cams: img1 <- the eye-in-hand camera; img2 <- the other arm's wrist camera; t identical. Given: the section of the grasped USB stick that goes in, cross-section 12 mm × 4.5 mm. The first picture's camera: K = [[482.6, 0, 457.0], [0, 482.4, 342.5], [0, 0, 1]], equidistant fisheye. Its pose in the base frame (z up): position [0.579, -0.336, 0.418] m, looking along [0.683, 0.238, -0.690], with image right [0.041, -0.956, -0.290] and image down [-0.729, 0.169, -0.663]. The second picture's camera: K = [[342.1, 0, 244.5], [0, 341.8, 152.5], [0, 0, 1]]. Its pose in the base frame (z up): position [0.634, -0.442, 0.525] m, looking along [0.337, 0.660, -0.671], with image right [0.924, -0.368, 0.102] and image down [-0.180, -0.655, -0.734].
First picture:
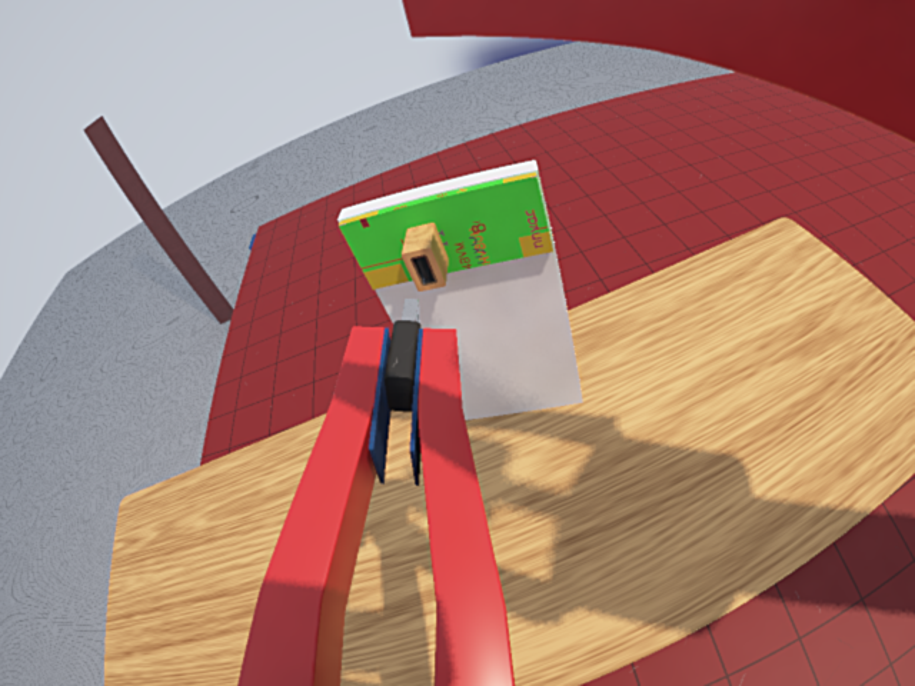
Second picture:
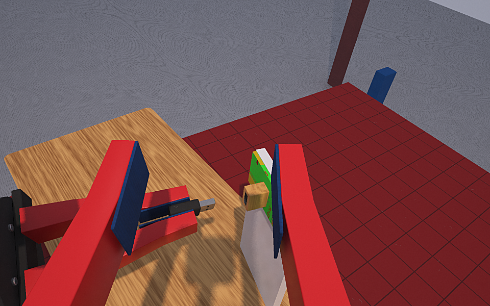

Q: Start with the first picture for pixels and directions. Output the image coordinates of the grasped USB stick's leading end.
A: [412, 312]
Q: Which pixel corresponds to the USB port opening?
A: [424, 270]
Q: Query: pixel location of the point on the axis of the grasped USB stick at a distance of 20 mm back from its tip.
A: [405, 358]
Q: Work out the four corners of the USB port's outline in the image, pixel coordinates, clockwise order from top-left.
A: [412, 259], [424, 256], [435, 281], [423, 284]
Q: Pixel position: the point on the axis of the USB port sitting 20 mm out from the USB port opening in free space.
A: [418, 306]
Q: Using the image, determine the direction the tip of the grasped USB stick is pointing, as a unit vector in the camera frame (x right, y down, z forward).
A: [0.04, -0.73, 0.68]
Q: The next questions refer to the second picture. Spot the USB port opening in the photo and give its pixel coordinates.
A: [245, 198]
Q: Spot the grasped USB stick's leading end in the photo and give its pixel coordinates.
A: [213, 203]
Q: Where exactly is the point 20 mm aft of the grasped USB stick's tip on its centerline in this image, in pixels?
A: [188, 209]
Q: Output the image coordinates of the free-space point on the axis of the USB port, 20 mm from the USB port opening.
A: [221, 204]
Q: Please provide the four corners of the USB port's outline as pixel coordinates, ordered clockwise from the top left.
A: [245, 191], [247, 196], [246, 206], [243, 201]
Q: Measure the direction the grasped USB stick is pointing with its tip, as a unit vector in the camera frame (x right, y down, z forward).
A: [0.92, -0.18, 0.34]
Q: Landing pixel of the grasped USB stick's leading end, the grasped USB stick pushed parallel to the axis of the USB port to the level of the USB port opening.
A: [246, 195]
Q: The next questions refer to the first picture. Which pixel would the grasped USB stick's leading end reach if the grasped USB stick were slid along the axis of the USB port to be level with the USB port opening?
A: [420, 262]
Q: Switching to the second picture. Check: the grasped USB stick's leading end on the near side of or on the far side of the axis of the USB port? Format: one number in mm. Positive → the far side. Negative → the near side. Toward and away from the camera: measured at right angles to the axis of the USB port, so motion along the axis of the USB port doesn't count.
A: -3.1
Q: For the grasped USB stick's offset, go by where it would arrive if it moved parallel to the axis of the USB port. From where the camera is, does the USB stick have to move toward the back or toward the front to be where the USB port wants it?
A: back
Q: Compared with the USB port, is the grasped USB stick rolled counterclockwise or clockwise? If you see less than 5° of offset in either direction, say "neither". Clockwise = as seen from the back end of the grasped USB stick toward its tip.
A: Clockwise
